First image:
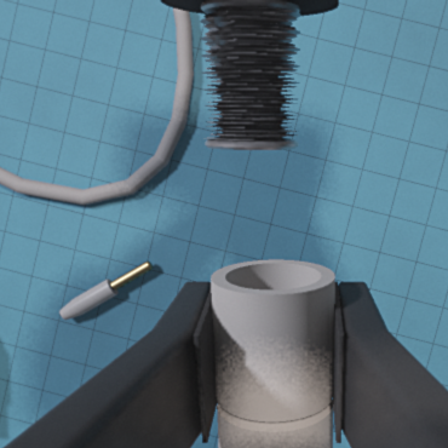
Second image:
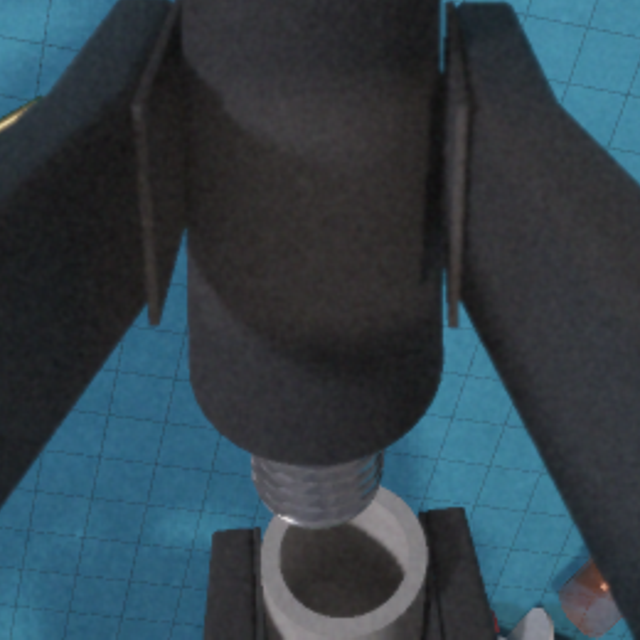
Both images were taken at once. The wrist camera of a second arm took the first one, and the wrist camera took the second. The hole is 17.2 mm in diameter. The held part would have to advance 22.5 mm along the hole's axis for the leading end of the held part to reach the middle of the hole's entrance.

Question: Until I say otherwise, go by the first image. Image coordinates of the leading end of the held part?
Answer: [252, 147]
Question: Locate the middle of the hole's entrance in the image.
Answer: [273, 275]
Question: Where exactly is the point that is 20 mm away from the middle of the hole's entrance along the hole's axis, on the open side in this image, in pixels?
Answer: [271, 161]
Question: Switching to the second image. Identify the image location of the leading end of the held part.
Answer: [318, 471]
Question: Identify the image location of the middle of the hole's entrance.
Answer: [344, 554]
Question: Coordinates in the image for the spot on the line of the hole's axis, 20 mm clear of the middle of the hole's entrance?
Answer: [343, 470]
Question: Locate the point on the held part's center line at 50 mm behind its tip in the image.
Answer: [314, 168]
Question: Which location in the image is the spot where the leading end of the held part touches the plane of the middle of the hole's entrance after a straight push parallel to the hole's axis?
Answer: [321, 566]
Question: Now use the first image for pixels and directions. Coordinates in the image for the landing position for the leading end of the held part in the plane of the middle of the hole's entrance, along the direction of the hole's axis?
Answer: [255, 277]
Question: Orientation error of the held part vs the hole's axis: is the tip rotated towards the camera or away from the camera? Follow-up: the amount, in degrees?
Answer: Towards, 2°
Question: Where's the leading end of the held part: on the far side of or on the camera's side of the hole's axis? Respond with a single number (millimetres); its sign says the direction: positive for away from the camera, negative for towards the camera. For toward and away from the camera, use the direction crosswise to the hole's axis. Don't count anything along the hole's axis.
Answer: -1.1
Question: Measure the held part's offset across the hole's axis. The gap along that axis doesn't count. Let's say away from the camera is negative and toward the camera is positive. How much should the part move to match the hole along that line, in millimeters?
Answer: -1.1 mm
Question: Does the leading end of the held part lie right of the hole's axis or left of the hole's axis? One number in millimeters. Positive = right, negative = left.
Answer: -3.2
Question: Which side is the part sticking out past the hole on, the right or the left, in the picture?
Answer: left
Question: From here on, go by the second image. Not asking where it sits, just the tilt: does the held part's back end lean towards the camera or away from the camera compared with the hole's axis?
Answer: Away
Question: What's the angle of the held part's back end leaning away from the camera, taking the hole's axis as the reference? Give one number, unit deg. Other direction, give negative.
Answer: +2
